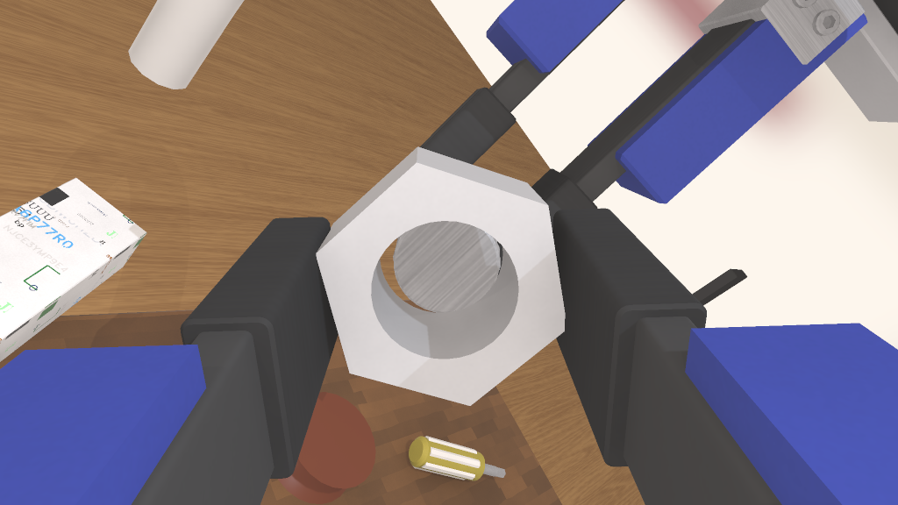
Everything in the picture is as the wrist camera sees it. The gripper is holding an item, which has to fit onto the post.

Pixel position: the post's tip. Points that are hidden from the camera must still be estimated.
(446, 264)
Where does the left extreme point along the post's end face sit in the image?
(396, 265)
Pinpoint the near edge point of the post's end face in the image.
(445, 215)
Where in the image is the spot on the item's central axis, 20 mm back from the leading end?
(445, 291)
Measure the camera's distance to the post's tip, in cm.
12.7 cm
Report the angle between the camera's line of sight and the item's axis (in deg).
18°
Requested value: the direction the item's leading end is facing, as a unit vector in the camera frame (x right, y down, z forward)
[-0.04, -0.30, 0.95]
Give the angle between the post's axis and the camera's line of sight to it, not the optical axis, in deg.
17°
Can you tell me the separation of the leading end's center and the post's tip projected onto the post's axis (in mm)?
8.3 mm
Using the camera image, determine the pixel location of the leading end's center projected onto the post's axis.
(447, 276)
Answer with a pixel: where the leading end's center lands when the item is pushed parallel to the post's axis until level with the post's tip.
(441, 245)
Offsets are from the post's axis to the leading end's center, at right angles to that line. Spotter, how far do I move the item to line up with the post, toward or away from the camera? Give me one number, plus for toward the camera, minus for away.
-4.3 mm
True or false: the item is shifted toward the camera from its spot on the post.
True
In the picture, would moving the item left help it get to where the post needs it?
No
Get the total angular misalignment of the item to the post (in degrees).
2°
